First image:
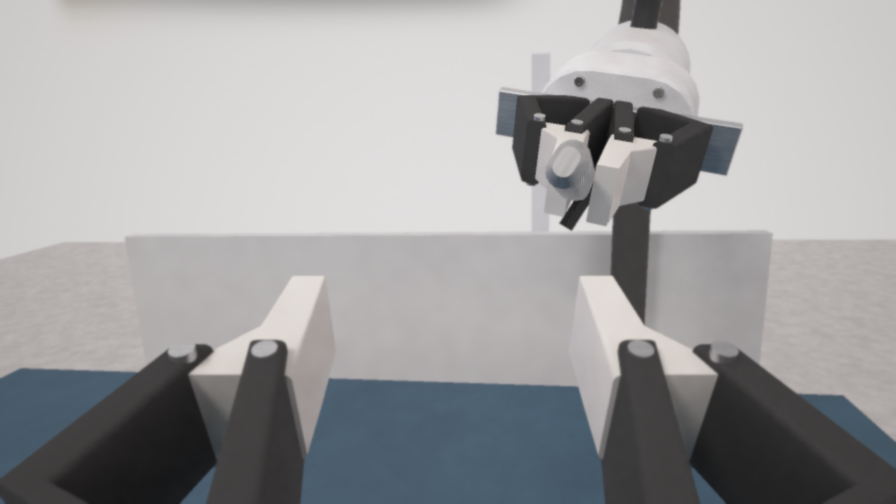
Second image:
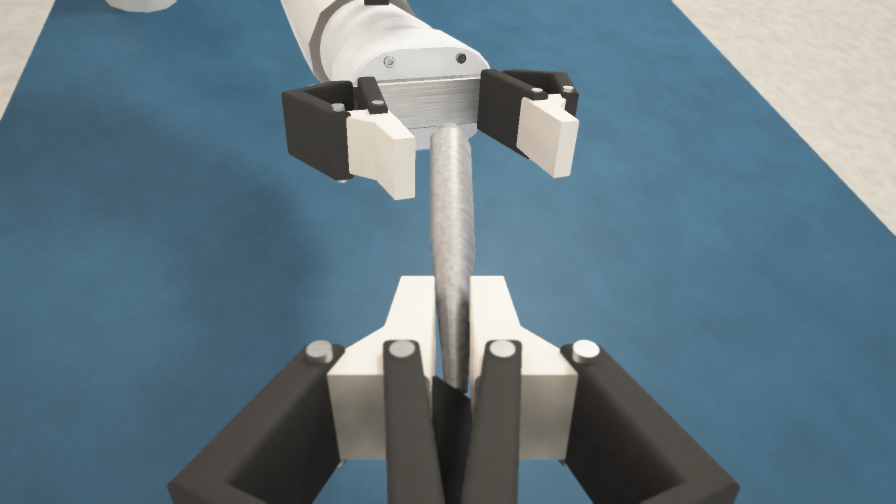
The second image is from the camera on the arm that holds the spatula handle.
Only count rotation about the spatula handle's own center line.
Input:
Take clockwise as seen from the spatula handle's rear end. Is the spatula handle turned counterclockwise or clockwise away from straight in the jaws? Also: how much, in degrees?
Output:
19° counterclockwise
